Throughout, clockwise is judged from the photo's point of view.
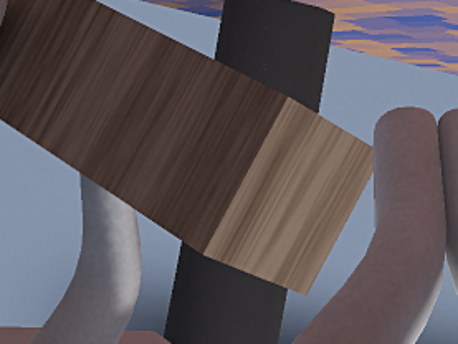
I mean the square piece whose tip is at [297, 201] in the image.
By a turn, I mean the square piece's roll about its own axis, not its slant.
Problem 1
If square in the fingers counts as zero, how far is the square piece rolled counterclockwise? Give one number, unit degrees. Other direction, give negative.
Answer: -12
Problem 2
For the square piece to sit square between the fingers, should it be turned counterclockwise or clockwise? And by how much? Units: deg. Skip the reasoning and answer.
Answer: 12° counterclockwise
